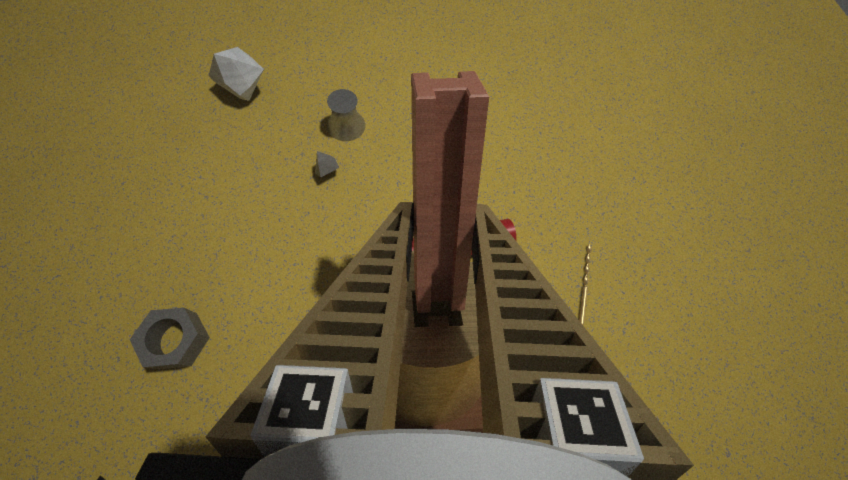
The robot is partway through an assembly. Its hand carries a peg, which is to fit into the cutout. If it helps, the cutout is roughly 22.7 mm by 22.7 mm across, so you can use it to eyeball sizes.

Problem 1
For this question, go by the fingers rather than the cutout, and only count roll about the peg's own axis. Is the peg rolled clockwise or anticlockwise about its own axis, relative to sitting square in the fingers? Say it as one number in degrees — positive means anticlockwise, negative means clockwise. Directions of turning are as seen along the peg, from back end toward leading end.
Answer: 7
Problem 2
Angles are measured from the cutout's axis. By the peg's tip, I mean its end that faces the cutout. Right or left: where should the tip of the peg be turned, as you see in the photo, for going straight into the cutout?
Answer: left
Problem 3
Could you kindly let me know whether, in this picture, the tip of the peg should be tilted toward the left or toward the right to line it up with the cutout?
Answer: The tip should be tilted toward the left.
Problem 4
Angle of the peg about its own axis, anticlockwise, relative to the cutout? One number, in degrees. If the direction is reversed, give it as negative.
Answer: 0
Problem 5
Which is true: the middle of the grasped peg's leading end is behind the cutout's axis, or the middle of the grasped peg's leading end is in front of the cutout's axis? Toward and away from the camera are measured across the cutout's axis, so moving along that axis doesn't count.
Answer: behind
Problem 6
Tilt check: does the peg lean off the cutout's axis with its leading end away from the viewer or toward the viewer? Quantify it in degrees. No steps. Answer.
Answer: 1° away
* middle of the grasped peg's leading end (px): (438, 294)
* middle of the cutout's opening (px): (436, 307)
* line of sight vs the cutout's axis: 40°
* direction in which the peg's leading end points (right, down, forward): [0.01, 0.75, 0.66]
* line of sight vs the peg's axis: 41°
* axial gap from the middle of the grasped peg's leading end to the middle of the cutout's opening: 2.7 mm
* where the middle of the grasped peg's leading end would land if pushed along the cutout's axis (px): (437, 298)
